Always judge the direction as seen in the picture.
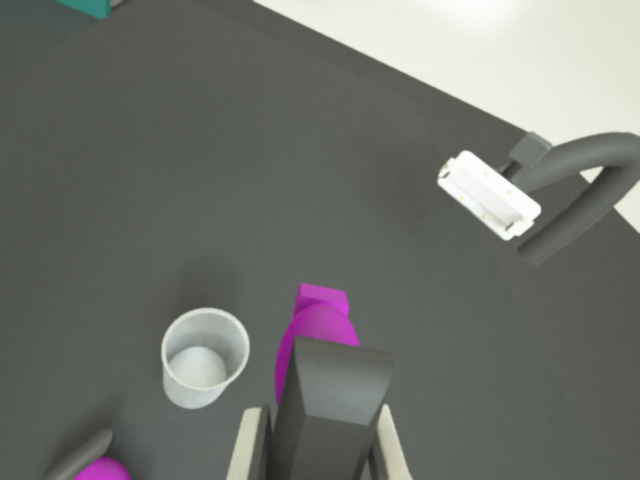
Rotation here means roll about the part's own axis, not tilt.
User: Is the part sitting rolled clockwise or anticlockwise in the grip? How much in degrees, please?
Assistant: 14.2° clockwise
